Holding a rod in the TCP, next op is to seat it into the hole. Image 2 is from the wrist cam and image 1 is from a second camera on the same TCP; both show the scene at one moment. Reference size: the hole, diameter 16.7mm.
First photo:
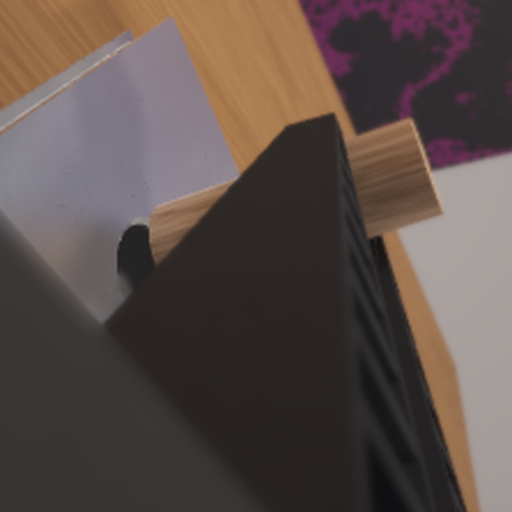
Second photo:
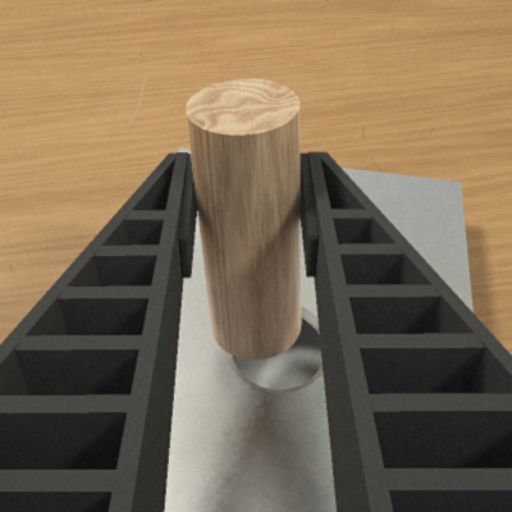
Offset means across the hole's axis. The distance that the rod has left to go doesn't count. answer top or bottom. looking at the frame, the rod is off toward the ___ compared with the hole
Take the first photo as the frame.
top
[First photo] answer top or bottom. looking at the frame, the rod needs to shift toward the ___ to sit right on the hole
bottom
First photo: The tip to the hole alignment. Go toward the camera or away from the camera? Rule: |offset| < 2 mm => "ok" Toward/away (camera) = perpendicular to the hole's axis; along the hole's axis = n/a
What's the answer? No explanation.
Away
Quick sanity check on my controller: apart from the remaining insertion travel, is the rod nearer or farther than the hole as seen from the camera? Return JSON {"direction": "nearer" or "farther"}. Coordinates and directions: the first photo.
{"direction": "nearer"}
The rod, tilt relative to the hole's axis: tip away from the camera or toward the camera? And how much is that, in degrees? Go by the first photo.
2° toward
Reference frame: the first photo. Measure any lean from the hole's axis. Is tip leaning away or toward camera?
toward
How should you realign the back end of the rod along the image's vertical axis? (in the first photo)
Tilt it down
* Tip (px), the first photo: (175, 249)
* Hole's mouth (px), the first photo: (150, 271)
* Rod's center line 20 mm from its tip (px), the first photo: (288, 212)
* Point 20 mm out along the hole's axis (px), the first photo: (259, 247)
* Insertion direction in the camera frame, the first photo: [-0.95, 0.24, 0.22]
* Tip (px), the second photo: (256, 322)
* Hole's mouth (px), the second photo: (277, 343)
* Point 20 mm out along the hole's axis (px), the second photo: (280, 269)
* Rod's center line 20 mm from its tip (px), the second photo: (250, 233)
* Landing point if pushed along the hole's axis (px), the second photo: (255, 346)
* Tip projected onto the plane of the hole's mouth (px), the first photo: (138, 258)
